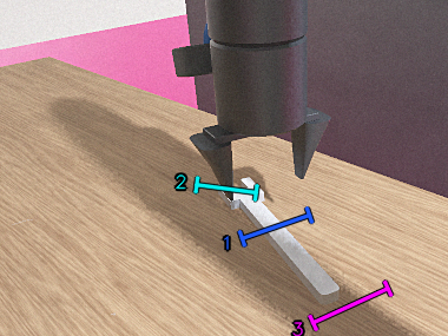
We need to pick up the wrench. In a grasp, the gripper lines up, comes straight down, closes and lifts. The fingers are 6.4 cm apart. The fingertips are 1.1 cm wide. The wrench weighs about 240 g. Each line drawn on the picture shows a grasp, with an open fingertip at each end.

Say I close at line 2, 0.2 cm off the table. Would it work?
No
